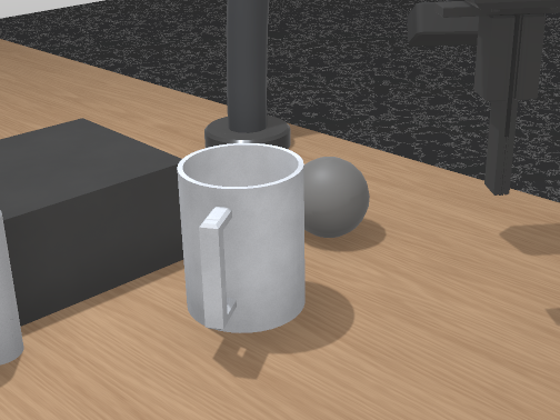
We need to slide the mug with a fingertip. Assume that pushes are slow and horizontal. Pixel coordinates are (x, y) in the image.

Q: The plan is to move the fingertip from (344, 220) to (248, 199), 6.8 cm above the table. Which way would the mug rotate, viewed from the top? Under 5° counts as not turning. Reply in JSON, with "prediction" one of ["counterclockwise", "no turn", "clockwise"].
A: {"prediction": "counterclockwise"}
